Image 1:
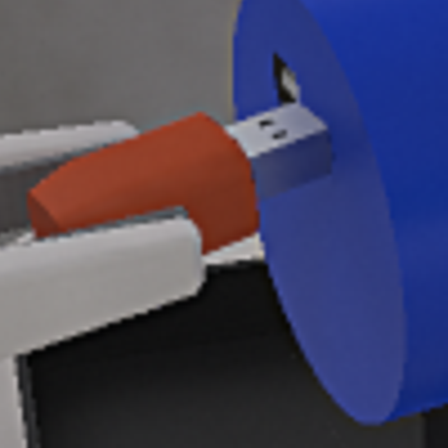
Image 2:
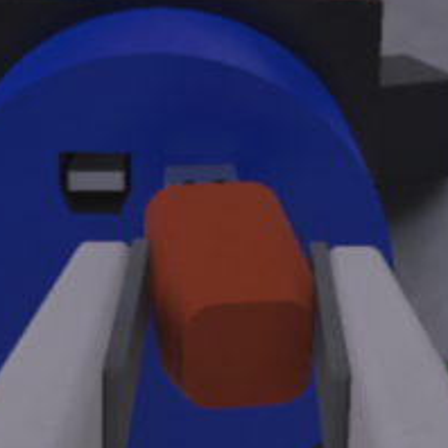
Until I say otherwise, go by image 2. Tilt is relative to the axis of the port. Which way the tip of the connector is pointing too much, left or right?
It points too much to the left.
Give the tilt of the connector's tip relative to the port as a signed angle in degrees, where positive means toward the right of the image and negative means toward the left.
-7°
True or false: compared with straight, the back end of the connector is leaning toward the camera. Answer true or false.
false
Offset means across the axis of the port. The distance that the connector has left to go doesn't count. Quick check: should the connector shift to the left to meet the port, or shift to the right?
It should shift to the left.
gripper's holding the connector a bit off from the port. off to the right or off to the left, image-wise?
to the right
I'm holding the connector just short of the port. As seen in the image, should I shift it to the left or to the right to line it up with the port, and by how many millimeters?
To the left, 12.2 mm
